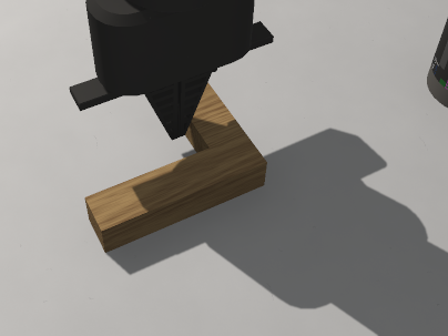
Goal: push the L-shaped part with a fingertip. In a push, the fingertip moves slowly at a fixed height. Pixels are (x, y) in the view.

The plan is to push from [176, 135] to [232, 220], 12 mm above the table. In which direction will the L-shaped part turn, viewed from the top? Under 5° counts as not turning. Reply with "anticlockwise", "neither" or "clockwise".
neither
